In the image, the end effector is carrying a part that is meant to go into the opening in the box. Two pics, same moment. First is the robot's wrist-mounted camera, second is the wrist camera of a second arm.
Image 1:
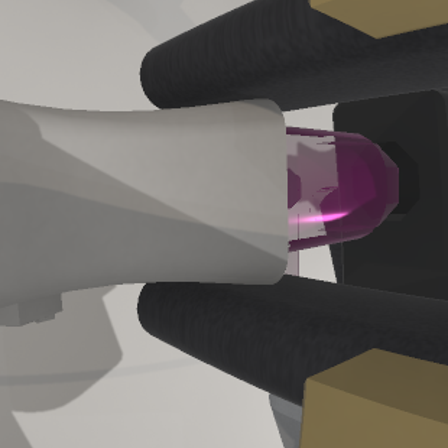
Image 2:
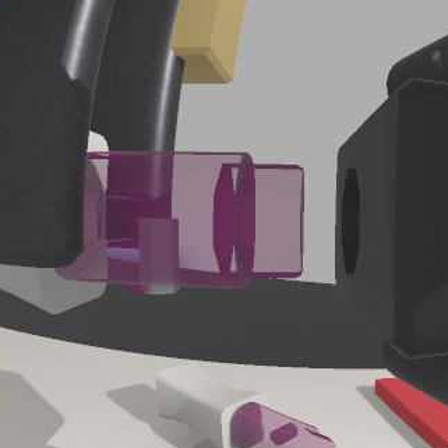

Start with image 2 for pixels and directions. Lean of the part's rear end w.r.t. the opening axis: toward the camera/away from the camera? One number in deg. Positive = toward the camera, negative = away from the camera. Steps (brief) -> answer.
If it were straight, the part would be seen about 87° from end-on
It's seen about 92° from end-on
Its rear end leans 92 - 87 = 5° away from the camera, so its tip points toward the camera
Answer: -5
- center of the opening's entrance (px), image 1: (384, 181)
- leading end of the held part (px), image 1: (366, 185)
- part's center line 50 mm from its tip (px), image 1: (103, 196)
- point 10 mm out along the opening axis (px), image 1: (356, 187)
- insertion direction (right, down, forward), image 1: [0.79, -0.12, 0.60]
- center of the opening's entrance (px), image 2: (349, 221)
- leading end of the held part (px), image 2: (302, 221)
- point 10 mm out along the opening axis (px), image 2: (277, 219)
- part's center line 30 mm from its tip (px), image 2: (103, 217)
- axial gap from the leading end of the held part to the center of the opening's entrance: 6.6 mm
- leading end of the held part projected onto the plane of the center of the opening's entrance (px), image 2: (349, 222)
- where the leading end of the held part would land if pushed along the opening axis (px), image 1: (383, 181)
